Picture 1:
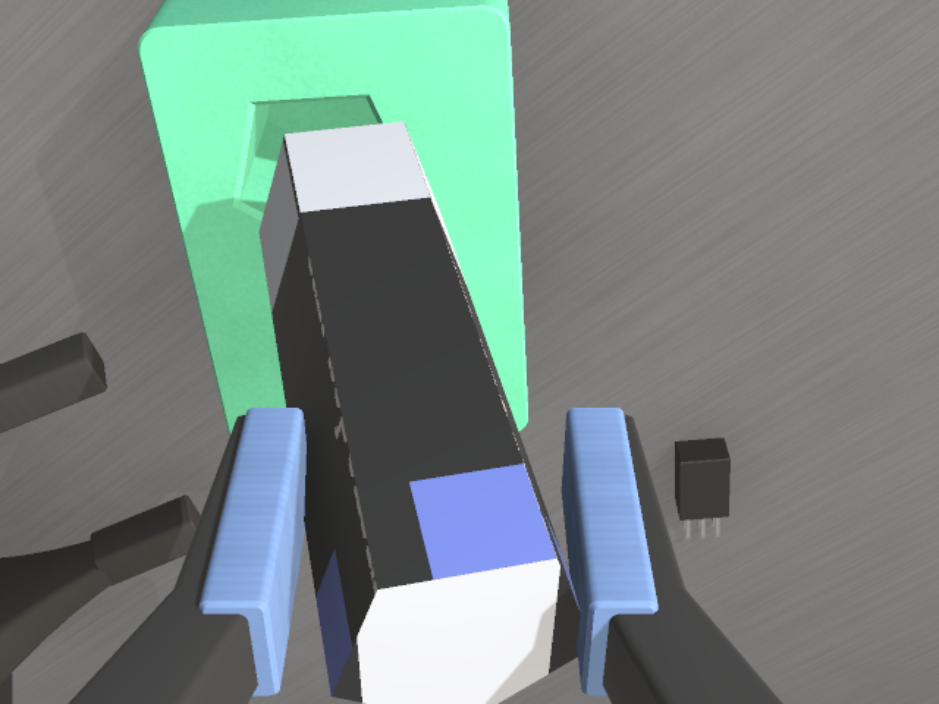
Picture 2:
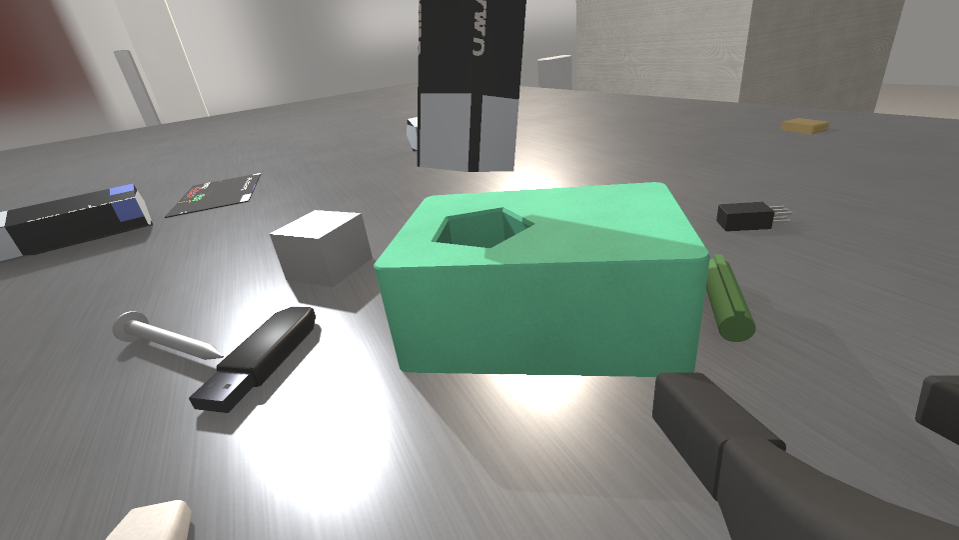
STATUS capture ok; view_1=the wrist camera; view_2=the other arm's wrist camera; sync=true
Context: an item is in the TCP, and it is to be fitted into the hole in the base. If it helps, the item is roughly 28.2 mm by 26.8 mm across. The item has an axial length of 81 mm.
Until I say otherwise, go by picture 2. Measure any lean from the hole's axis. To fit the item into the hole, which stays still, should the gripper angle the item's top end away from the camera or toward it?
Angle the top end 10.3 degrees toward the camera.
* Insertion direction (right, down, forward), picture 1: [0.00, -0.58, 0.82]
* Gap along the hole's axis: 16 mm
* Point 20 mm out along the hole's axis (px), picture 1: [307, 233]

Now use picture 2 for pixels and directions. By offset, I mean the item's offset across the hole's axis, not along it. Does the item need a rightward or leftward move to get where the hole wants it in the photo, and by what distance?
Rightward, 3 mm

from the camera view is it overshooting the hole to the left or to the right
to the left
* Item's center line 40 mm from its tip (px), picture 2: [471, 18]
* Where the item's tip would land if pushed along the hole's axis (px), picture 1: [357, 148]
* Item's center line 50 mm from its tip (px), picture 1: [409, 428]
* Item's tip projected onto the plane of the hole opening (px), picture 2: [471, 218]
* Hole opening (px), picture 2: [480, 226]

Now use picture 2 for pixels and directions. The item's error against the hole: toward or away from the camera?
Away

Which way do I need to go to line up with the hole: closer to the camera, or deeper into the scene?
Closer to the camera.
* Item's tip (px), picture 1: [349, 196]

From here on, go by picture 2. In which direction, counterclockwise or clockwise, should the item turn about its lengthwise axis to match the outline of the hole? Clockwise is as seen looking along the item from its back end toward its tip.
Counterclockwise

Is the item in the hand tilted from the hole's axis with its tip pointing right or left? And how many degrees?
Left, 10.1°

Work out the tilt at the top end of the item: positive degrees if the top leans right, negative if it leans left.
+10.1°
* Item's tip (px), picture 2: [465, 167]
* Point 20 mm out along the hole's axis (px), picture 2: [472, 160]
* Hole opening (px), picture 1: [320, 173]

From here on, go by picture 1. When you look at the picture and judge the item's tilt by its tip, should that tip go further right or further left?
The tip should go further right.

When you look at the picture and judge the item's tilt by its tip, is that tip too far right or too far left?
The tip is too far left.

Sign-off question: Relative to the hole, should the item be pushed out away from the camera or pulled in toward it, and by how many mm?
Out away from the camera, 6 mm

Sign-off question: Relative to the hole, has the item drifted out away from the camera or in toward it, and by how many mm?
In toward the camera, 6 mm
